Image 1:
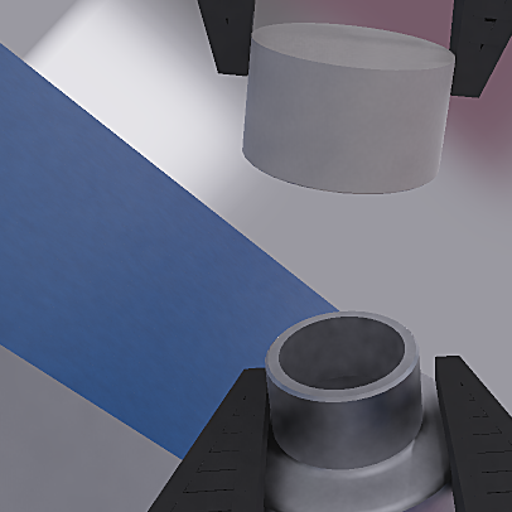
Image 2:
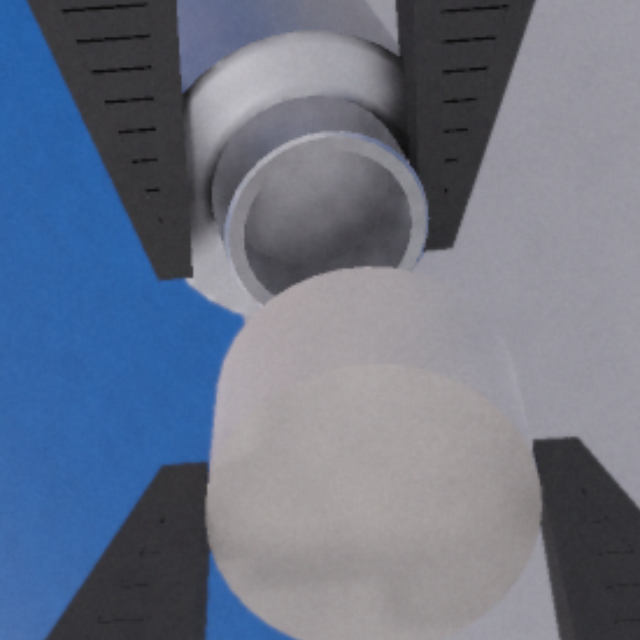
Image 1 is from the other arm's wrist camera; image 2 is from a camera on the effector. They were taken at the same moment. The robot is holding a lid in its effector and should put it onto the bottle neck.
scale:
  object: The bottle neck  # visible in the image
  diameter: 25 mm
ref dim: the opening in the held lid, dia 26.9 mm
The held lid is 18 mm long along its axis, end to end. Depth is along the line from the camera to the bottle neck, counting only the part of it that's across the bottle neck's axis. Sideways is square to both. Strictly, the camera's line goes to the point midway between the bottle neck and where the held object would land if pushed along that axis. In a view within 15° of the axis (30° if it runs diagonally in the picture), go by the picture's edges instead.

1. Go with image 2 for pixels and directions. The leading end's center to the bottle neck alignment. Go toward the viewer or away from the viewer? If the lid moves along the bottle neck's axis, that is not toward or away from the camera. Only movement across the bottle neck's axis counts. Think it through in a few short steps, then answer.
Image 2: leading end at (367, 401), bottle neck at (328, 231)
Image 1: leading end at (340, 157), bottle neck at (341, 350)
Let g be the gap along the axis, d the offset away from image 2's camera, and s the offset to the right in image 2
s ≈ -3.4 mm
In image 2 it looks 16.9 mm out along the axis: 0.46 g + 0.89 d + 0.02 s = 16.9
In image 1 it looks 28.6 mm out along the axis: 0.83 g + 0.53 d - 0.17 s = 28.6
Solving: g = 32.2 mm, d = 2.4 mm
Answer: Toward
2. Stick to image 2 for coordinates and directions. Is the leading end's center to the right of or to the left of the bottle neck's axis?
Left
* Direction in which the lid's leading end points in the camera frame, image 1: [-0.12, 0.95, 0.27]
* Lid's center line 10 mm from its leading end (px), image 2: (371, 460)
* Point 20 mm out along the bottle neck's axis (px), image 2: (364, 309)
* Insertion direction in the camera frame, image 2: [-0.22, -0.25, 0.94]
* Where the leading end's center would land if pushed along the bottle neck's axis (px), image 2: (310, 262)
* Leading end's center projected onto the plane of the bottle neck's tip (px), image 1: (355, 336)
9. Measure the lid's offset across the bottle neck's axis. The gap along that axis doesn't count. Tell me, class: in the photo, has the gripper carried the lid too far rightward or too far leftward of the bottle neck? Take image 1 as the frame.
It has carried it too far rightward.
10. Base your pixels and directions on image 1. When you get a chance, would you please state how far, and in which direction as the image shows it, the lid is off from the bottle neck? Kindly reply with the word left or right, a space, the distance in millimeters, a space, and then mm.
right 2.4 mm
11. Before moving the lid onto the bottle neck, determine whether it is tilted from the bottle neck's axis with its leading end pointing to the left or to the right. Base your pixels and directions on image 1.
Left
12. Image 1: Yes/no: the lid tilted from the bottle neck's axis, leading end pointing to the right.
No
